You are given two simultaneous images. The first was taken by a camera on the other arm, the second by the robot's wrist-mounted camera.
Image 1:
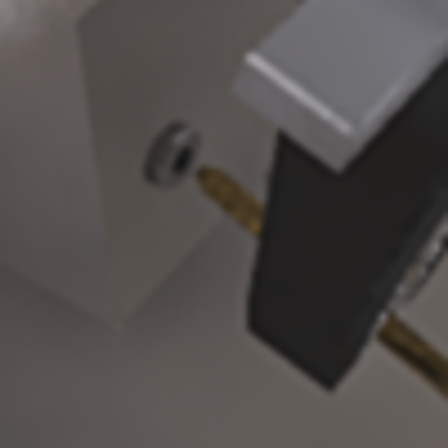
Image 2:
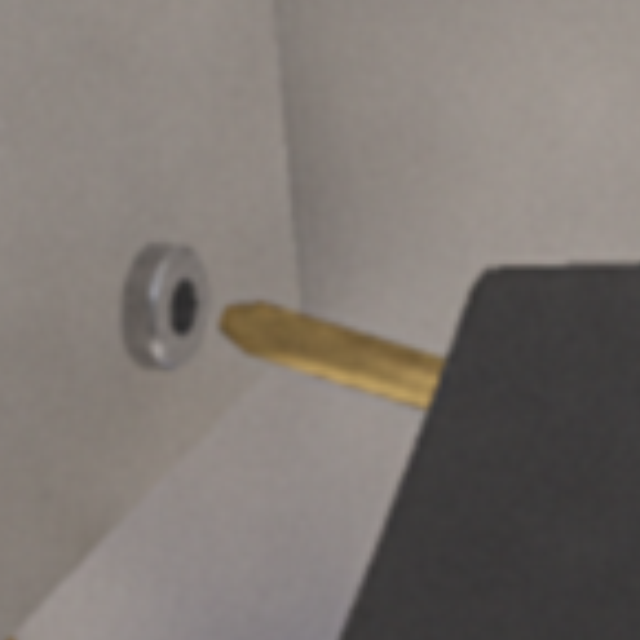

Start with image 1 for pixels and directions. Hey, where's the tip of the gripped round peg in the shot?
[201, 171]
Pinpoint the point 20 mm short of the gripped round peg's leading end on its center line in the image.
[306, 260]
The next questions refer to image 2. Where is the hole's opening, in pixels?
[183, 308]
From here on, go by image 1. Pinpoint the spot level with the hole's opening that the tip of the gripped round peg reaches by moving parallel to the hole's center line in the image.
[179, 160]
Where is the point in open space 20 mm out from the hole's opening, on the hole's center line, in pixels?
[308, 226]
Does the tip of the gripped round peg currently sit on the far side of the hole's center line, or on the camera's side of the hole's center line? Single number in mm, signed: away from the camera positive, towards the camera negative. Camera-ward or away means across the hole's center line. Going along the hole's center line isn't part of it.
-0.5
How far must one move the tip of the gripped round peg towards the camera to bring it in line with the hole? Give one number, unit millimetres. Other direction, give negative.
-0.5
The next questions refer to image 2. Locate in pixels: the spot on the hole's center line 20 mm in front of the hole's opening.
[446, 333]
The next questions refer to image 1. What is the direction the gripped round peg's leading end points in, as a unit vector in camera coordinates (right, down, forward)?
[-0.71, -0.57, 0.41]
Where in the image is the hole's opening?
[181, 160]
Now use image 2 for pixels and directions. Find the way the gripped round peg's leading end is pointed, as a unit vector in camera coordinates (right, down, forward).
[-0.95, -0.29, 0.12]
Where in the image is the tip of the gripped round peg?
[224, 318]
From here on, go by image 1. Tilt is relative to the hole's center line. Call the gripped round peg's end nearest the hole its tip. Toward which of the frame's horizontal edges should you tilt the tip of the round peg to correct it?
Toward the bottom edge
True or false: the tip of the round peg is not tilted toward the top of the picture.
False
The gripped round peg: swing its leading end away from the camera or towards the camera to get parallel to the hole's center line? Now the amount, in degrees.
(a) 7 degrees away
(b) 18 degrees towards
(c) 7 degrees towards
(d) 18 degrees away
c
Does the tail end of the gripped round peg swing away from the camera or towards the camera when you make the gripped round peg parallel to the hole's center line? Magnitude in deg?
7 degrees away
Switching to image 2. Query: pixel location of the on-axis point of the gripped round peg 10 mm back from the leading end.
[354, 359]
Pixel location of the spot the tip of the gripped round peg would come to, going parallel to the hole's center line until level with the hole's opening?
[182, 314]
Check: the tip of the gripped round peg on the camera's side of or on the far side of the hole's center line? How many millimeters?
0.2 mm to the camera's side
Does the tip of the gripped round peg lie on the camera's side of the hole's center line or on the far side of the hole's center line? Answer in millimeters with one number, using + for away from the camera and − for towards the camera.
-0.2
